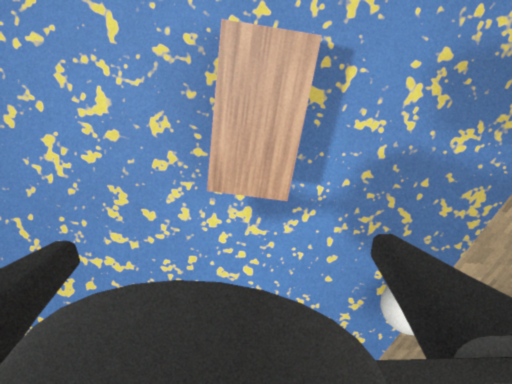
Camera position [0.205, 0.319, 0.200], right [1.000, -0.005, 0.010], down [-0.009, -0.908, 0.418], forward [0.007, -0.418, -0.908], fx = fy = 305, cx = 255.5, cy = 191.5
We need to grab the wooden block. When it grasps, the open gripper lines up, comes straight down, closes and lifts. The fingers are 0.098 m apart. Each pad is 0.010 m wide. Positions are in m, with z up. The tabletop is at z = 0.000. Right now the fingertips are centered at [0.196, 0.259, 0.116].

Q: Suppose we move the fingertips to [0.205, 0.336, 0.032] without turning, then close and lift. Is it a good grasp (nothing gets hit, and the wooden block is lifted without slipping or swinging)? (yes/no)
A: no
